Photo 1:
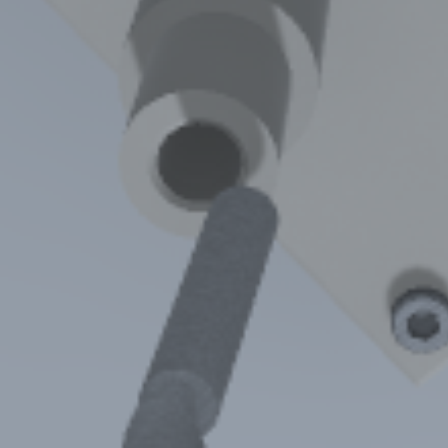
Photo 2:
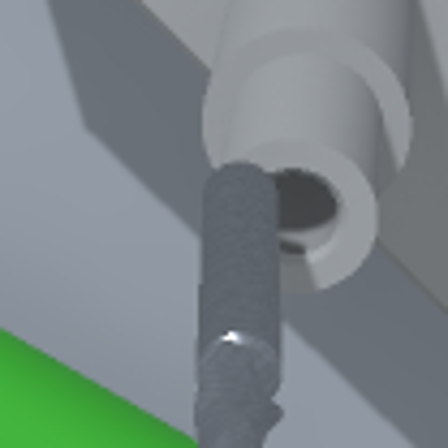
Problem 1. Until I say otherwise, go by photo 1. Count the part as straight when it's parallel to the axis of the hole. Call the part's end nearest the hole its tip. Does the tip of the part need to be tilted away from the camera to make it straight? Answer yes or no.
yes
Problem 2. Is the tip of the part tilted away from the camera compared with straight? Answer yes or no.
no
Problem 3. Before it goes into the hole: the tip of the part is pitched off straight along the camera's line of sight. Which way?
Toward the lens
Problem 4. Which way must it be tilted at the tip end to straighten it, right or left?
left
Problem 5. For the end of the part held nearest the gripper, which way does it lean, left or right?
left
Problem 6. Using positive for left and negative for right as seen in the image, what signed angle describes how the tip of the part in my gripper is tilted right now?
-4°
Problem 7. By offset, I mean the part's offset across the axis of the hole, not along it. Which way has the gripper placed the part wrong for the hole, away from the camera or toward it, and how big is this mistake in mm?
Away from the camera, 1.9 mm.
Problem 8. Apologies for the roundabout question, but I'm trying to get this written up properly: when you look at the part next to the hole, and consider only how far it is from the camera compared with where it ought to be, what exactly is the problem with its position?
It's too far from the camera
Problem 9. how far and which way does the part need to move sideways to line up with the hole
3.8 mm left
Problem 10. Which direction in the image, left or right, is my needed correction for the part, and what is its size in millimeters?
Left, 3.8 mm
